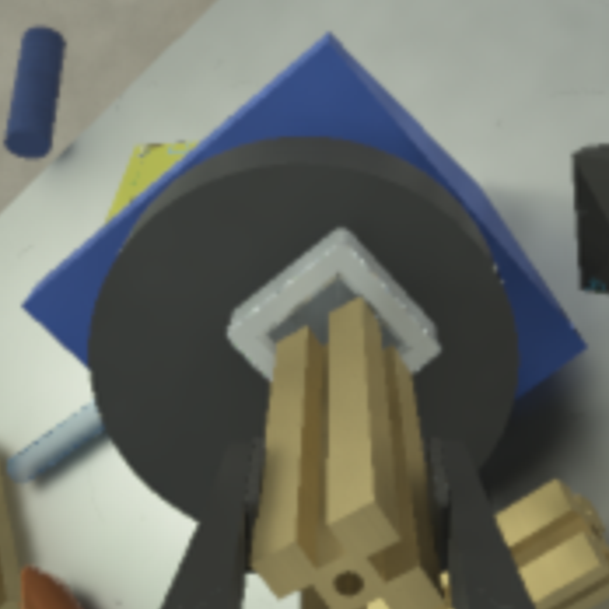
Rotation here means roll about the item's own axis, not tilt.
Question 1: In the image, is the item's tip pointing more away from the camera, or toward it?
away
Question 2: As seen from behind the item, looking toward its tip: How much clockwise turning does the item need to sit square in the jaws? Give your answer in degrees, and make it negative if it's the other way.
31
